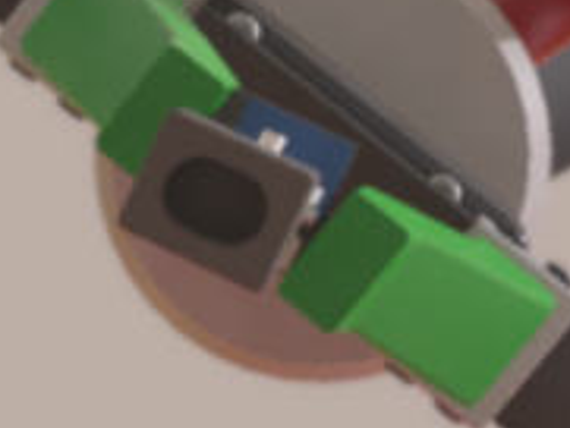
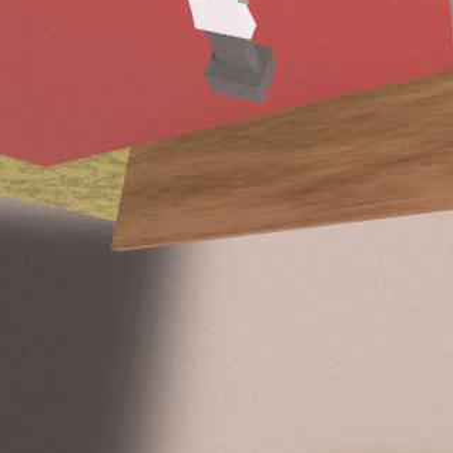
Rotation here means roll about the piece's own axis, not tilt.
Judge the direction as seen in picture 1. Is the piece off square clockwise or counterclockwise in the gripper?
counterclockwise

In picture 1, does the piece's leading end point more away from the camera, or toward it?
toward

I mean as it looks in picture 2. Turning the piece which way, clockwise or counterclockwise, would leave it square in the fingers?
counterclockwise
